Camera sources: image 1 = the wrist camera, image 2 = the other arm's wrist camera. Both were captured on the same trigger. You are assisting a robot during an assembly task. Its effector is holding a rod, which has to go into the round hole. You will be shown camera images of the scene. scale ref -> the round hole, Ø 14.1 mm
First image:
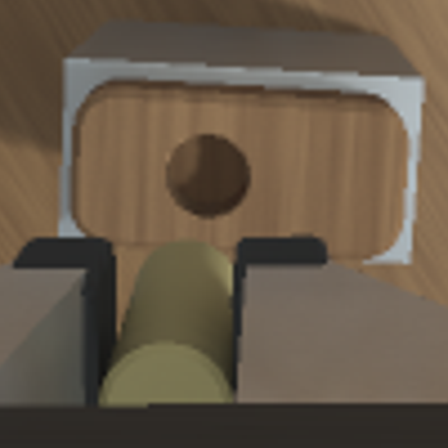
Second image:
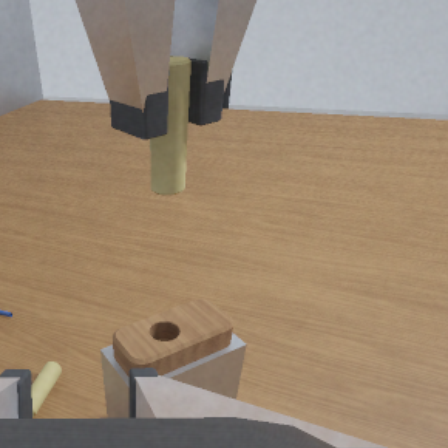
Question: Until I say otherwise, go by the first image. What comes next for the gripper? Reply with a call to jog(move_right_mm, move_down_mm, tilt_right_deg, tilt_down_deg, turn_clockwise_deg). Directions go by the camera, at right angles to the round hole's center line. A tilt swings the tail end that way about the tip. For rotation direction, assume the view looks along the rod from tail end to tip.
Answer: jog(0.0, 0.0, 0, 0, 0)
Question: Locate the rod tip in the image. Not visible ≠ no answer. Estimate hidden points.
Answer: x=187, y=288
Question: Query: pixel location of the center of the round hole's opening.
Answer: x=206, y=176
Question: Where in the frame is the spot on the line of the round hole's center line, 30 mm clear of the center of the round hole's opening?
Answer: x=199, y=217
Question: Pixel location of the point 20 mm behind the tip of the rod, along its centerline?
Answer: x=178, y=340
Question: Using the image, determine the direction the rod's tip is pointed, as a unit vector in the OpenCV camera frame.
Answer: [-0.01, -0.14, 0.99]
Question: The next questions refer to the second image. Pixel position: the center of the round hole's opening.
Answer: x=164, y=330
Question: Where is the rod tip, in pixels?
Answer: x=167, y=189
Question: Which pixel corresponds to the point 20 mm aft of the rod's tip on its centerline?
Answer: x=168, y=131
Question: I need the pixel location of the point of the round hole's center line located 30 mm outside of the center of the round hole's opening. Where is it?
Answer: x=165, y=276
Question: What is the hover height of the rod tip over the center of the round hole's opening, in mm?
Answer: 67.9 mm
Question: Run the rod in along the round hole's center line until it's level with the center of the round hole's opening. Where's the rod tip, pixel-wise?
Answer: x=164, y=330
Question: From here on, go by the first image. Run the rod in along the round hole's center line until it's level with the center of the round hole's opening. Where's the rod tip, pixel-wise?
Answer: x=207, y=176
